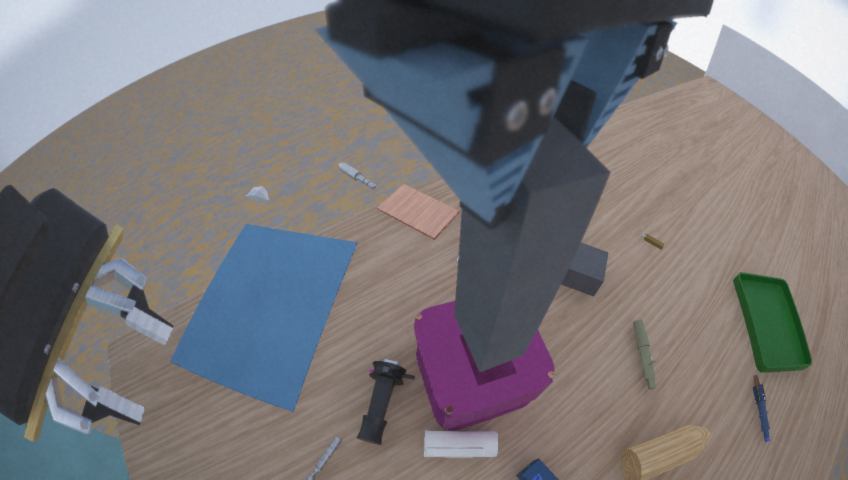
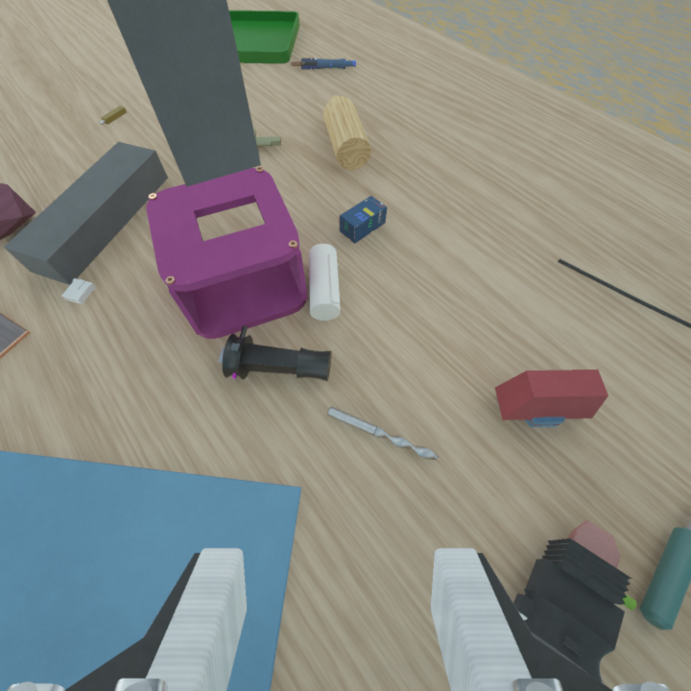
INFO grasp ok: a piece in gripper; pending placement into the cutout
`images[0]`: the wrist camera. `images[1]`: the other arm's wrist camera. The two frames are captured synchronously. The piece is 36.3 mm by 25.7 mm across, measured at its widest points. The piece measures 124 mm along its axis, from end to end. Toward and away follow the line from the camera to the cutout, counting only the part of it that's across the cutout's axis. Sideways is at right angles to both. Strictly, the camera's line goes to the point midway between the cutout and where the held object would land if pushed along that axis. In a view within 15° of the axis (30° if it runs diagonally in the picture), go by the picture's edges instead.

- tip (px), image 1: (488, 334)
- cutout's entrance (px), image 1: (487, 354)
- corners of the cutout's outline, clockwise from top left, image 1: (459, 335), (496, 324), (516, 372), (478, 385)
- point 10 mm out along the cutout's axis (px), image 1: (489, 348)
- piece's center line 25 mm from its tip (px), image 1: (494, 313)
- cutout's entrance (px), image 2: (229, 217)
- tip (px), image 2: (217, 159)
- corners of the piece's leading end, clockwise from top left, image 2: (174, 154), (244, 135), (261, 165), (186, 186)
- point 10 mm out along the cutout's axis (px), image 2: (224, 203)
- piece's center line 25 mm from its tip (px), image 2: (200, 108)
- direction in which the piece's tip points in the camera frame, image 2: [0.01, 0.49, 0.87]
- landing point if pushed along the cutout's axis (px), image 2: (237, 223)
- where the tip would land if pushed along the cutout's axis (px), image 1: (479, 361)
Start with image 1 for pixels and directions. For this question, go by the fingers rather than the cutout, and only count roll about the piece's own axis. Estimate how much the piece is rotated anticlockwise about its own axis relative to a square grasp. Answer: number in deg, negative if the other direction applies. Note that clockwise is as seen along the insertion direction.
-22
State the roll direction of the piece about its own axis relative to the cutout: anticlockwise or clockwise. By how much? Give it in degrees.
3 degrees anticlockwise
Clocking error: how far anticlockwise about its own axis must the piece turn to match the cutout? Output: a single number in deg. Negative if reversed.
-3
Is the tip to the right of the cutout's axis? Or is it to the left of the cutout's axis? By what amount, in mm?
3.5 mm left
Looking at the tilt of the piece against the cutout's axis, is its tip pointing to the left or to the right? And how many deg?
1 degree right
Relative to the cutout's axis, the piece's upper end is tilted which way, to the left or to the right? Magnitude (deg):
1 degree left
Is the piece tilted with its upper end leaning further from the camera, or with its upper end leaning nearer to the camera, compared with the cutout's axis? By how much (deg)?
1 degree nearer
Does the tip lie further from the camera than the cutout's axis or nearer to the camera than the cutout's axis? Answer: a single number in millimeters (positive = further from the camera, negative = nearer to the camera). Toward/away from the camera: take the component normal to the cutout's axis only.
-7.1
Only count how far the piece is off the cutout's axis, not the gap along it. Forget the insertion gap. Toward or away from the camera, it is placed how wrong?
Too much toward the camera
